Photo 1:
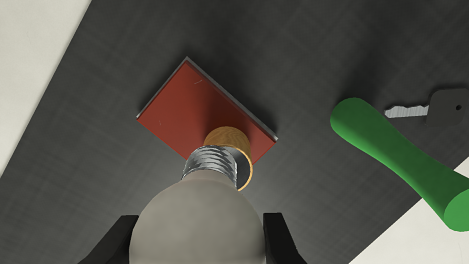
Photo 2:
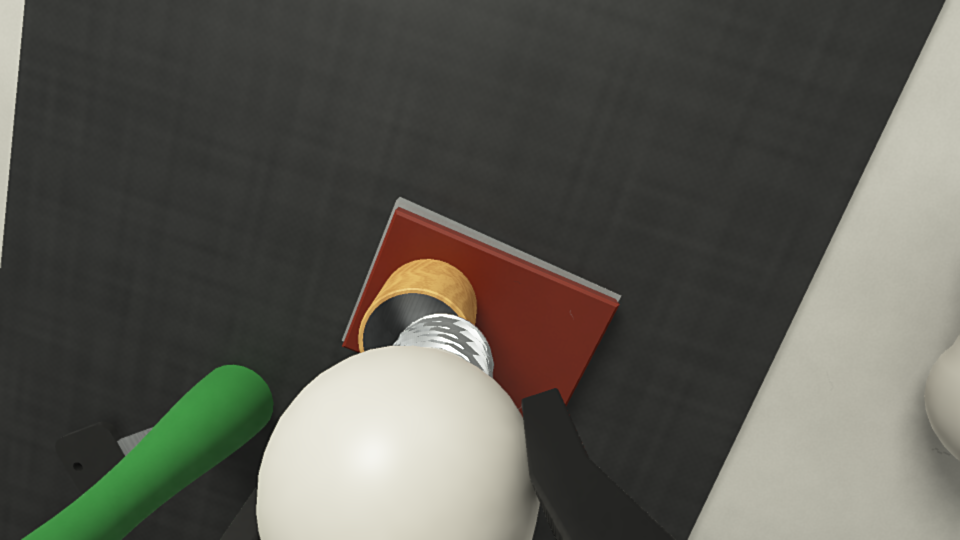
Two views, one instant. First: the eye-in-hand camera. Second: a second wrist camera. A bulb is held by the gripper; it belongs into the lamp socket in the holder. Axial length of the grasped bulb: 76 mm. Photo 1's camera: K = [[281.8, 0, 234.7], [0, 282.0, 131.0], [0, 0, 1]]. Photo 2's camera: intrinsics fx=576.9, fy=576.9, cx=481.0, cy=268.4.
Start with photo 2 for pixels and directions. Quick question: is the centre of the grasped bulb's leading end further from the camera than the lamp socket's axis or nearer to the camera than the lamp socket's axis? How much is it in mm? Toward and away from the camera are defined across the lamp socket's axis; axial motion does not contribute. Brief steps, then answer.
Photo 2: leading end at (443, 359), lamp socket at (415, 343)
Photo 1: leading end at (211, 166), lamp socket at (224, 170)
Let g be the gap along the axis, d the offset away from photo 2's camera, and s the offset to the right in photo 2
s ≈ 8.1 mm
In photo 2 it looks 1.5 mm out along the axis: 0.41 g + 0.91 d - 0.06 s = 1.5
In photo 1 it looks -1.6 mm out along the axis: 0.45 g - 0.77 d - 0.45 s = -1.6
Solving: g = 4.7 mm, d = 0.1 mm
So: Further, 0.1 mm
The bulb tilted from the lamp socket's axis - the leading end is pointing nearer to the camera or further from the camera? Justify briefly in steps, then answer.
Leading end at (443, 359)
50 mm back along its center line: (407, 468)
If it were straight, that would be at (415, 481)
The difference has a component of 9.9 px nearer to the camera
At about 5.1 px/mm, that's 9.9 / 5.1 = 1.9 mm
Its tail end leans asin(1.9 / 50) = 2° that way, so its leading end points further from the camera
So: Further
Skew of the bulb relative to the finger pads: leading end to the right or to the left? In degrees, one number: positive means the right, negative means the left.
1
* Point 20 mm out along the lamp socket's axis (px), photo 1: (223, 189)
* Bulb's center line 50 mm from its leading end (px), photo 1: (200, 236)
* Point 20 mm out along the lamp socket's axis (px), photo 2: (402, 377)
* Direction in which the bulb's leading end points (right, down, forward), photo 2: [0.06, -0.22, 0.97]
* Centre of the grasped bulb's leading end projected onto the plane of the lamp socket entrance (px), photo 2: (445, 352)
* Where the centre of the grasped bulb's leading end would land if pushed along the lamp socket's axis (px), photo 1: (212, 162)
